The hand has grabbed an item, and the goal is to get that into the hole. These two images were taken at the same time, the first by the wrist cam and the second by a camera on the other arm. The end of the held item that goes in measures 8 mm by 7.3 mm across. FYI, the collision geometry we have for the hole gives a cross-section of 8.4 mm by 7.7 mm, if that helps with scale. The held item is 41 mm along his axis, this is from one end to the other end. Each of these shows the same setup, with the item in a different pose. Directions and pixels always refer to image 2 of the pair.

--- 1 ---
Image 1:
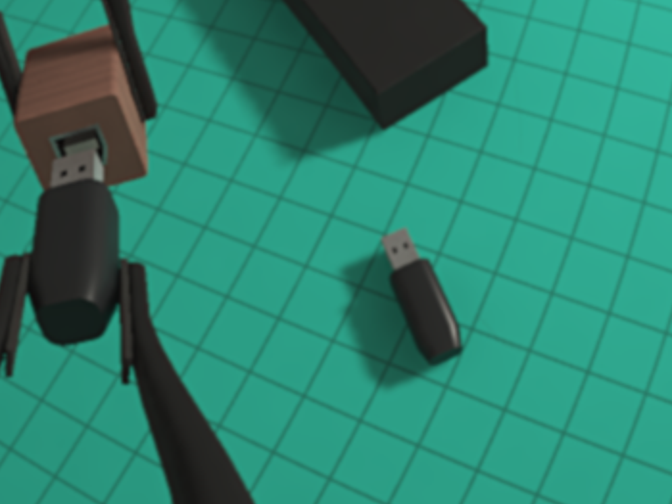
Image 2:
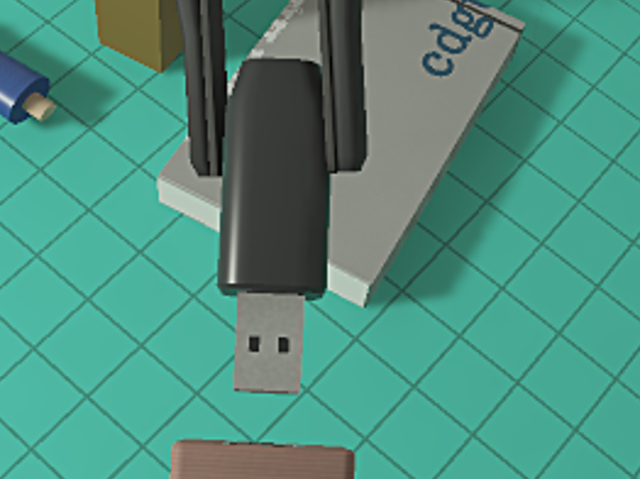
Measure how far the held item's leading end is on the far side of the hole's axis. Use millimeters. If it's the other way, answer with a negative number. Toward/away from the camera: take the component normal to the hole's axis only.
0.1

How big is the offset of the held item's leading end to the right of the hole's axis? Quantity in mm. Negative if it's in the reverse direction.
0.0

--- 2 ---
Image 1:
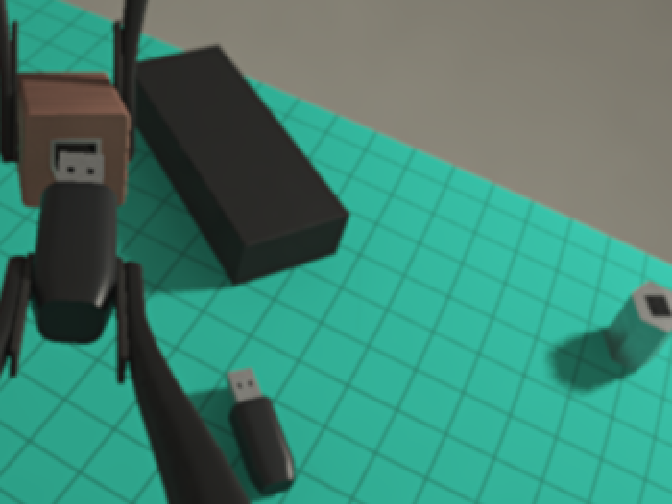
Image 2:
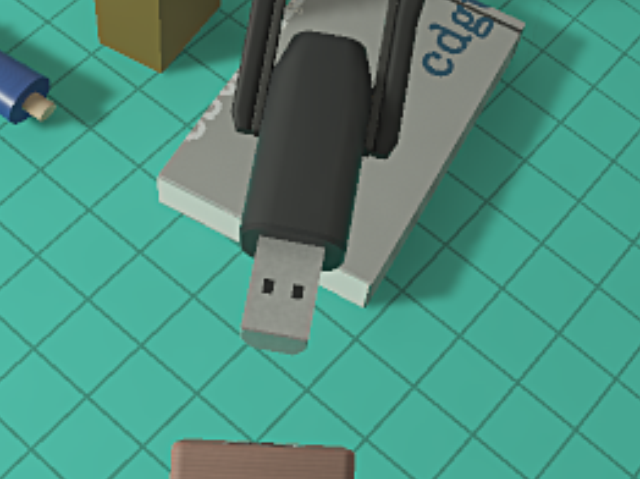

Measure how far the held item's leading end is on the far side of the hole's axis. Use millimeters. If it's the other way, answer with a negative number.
-3.1

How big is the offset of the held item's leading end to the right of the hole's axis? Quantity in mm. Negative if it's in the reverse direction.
0.5
